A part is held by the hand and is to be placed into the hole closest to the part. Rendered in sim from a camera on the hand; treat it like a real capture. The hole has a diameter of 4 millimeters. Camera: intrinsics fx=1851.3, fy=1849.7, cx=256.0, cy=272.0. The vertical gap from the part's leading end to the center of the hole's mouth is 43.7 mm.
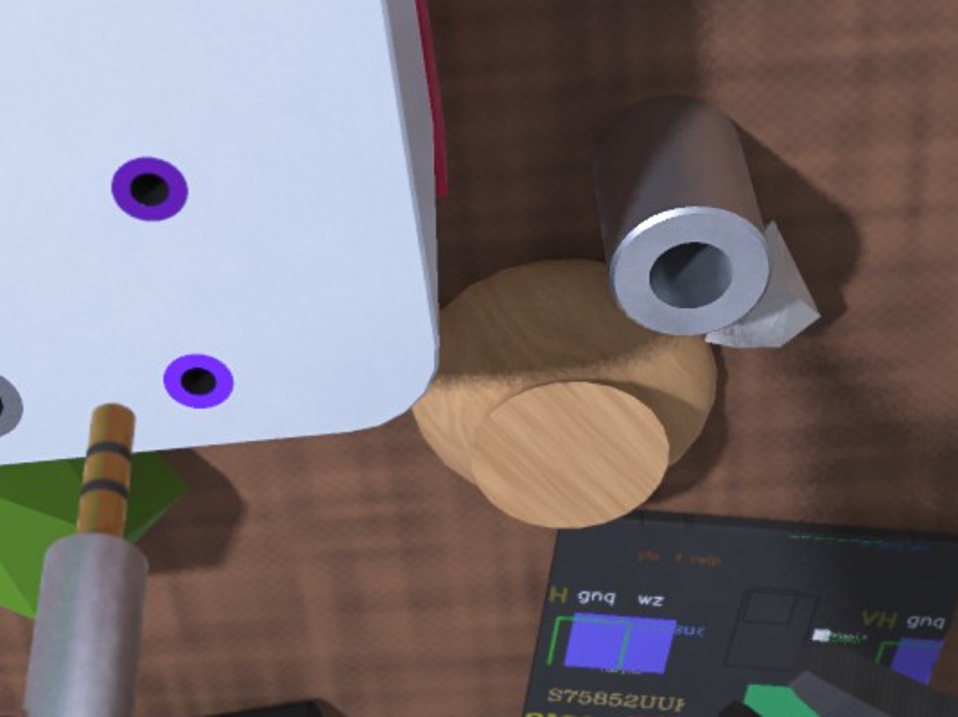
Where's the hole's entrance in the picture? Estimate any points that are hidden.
[149, 189]
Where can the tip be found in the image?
[114, 412]
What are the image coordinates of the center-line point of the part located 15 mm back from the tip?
[94, 574]
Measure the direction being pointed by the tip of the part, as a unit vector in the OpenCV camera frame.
[0.04, -0.74, 0.68]
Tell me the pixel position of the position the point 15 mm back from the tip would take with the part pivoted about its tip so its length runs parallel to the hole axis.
[88, 548]
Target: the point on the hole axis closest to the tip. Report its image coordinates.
[90, 488]
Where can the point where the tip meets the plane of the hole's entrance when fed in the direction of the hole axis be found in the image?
[170, 119]
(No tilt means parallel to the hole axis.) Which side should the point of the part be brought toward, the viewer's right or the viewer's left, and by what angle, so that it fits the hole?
The viewer's right, 3°
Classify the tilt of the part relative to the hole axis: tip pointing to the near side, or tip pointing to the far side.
near side
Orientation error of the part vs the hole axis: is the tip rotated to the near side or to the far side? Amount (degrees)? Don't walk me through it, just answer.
11° to the near side
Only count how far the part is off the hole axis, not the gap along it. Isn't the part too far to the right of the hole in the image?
Yes
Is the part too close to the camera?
Yes.
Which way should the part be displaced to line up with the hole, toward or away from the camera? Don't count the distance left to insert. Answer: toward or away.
away
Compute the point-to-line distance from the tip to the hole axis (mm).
8.5
